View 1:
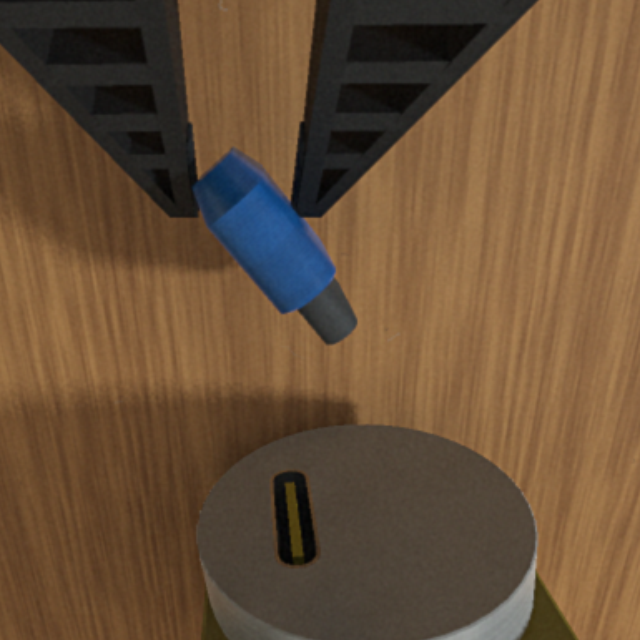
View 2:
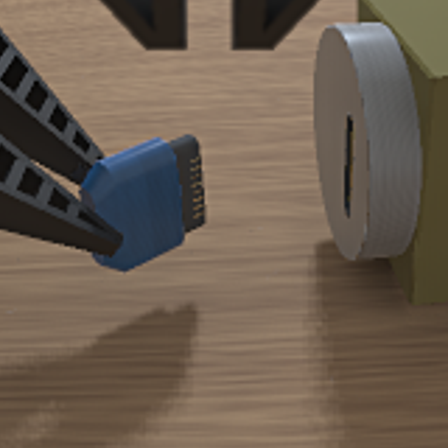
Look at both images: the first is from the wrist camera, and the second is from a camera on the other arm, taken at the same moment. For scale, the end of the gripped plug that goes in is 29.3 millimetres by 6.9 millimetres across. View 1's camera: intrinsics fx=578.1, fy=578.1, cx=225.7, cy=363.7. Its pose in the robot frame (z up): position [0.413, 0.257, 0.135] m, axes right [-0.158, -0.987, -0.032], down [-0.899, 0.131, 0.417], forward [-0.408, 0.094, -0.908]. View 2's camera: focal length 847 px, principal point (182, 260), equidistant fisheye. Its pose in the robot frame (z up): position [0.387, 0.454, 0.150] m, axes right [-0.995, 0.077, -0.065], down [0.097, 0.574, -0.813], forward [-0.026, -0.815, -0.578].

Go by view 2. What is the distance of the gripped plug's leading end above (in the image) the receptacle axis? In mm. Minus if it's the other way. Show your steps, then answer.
Leading end at (196, 180), receptacle at (348, 166)
Gap along the axis ≈ 40.8 mm
Pushed straight in, it lands at (337, 167)
Its miss has a component of 0.7 px toward the bottom of the picture
Scale that way ≈ 3.57 px/mm
Offset = 0.7 / 3.57 = 0.2 mm
So: -0.2
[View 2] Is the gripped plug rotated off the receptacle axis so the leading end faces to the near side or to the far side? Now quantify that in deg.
27 deg to the far side
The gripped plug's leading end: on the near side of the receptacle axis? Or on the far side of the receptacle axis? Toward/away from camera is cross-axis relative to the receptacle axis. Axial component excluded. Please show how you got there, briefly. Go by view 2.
View 2: leading end at (196, 180), receptacle at (348, 166)
View 1: leading end at (333, 311), receptacle at (293, 513)
Let g be the gap along the axis, d the offset away from view 2's camera, and s the offset downward in view 2
s ≈ 0.2 mm
In view 2 it looks 43.1 mm out along the axis: 0.97 g + 0.23 d = 43.1
In view 1 it looks 13.0 mm across the axis (right is positive): 0.87 d - 0.49 s = 13.0
Solving: g = 40.9 mm, d = 15.1 mm
So: far side
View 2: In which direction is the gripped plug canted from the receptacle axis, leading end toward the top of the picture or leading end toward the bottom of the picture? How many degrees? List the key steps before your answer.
Leading end at (196, 180)
20 mm back along its center line: (138, 206)
If it were straight, that would be at (126, 187)
The difference has a component of 20.1 px toward the bottom of the picture
At about 3.59 px/mm, that's 20.1 / 3.59 = 5.6 mm
Its rear end leans asin(5.6 / 20) = 16° that way, so its leading end points toward the top of the picture
So: 16 deg up
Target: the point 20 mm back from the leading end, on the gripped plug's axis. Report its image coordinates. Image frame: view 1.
(267, 231)
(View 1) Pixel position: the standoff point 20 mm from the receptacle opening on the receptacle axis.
(281, 432)
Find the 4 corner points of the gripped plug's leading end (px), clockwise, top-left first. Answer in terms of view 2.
(185, 130), (200, 139), (207, 227), (193, 218)
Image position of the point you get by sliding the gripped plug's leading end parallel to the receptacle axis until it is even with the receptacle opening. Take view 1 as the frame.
(348, 484)
